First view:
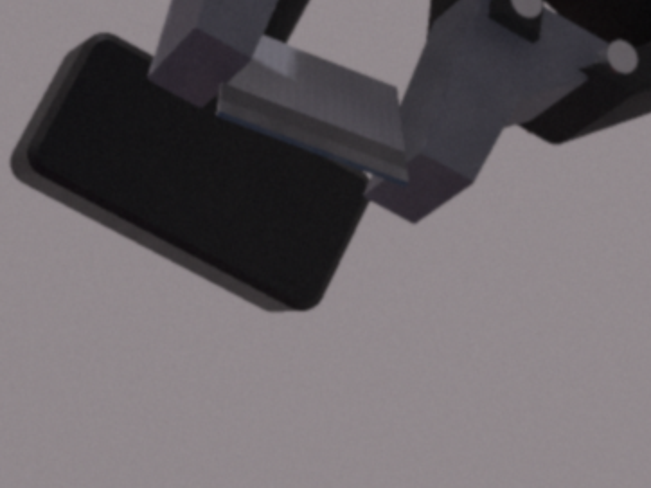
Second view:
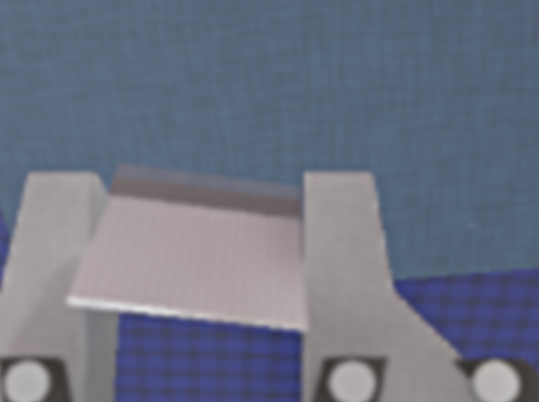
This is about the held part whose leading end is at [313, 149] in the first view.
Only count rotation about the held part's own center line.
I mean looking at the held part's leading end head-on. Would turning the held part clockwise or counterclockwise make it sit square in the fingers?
clockwise
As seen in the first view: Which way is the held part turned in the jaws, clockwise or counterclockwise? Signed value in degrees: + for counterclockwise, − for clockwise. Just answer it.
9
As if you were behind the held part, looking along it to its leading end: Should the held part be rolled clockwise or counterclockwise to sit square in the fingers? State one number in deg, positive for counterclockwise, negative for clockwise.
9
